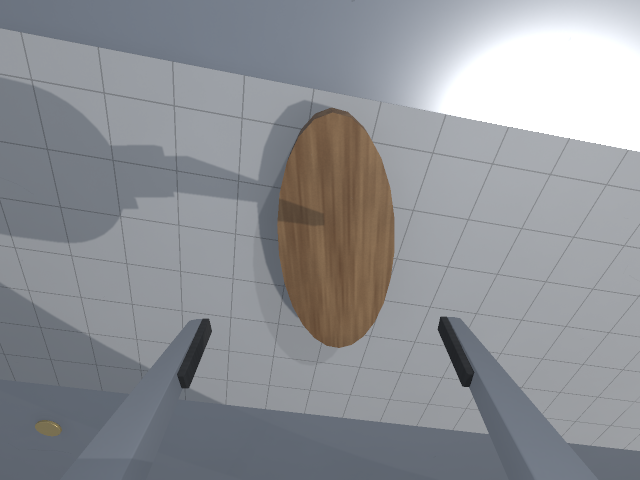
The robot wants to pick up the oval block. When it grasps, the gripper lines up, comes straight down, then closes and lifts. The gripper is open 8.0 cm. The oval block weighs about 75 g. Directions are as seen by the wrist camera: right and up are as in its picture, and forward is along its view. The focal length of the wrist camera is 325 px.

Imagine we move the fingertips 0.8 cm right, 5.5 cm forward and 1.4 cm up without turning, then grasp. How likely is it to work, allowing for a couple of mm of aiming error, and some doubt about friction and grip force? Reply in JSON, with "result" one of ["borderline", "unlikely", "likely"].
{"result": "unlikely"}

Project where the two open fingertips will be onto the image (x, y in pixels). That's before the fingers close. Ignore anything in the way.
(261, 269) and (414, 268)

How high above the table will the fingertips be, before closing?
2.7 cm

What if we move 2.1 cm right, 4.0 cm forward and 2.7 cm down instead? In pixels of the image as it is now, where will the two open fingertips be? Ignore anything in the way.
(283, 358) and (451, 357)

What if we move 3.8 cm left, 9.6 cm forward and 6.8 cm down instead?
(202, 391) and (325, 390)

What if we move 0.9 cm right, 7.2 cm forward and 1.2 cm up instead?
(269, 271) and (408, 269)

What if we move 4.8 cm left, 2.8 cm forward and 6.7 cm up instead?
(123, 155) and (304, 153)
